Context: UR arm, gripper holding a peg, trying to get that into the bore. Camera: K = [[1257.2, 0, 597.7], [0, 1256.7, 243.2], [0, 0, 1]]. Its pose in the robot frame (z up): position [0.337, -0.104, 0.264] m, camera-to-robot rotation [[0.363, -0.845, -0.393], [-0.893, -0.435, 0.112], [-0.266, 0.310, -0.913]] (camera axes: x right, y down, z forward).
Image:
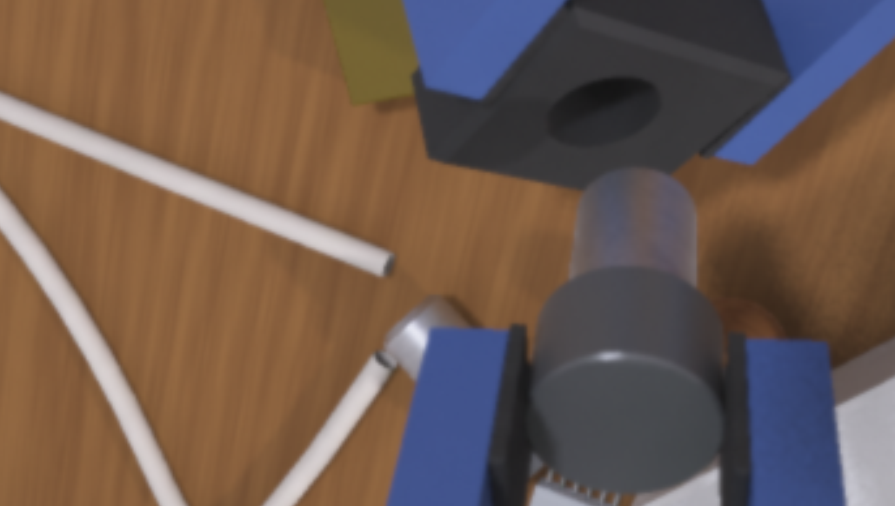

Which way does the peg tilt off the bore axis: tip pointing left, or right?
right
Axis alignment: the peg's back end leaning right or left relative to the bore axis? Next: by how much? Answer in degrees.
12° left
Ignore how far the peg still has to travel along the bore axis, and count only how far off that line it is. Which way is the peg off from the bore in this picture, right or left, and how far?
Right, 0.9 mm
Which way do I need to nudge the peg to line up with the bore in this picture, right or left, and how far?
Left, 0.9 mm
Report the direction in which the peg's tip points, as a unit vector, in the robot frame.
[0.24, 0.30, -0.92]
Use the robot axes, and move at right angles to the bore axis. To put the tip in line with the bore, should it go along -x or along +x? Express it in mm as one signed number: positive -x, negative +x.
+3.4
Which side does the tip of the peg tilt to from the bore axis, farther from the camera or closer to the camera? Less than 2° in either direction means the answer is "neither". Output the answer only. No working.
farther
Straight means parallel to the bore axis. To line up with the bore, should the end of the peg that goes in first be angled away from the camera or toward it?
toward
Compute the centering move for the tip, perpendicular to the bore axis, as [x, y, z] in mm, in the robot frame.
[-3.4, -0.3, -2.9]
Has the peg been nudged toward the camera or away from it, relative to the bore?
Toward it
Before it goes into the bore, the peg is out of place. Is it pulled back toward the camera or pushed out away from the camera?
Pulled back
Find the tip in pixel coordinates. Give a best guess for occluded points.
(637, 208)
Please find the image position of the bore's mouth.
(604, 113)
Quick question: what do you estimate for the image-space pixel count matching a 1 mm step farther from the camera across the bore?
3.3
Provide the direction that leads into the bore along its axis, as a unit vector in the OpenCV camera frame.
[-0.23, -0.86, 0.45]
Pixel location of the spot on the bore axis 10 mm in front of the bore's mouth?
(618, 164)
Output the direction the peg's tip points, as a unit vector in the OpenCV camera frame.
[0.06, -0.62, 0.78]
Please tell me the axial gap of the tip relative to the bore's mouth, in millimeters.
21.0
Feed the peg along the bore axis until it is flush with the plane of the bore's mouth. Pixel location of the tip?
(605, 97)
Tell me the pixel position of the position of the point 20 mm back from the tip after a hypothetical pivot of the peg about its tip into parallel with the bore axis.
(670, 324)
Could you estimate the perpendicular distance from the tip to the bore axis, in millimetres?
4.5
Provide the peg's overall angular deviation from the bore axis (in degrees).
29
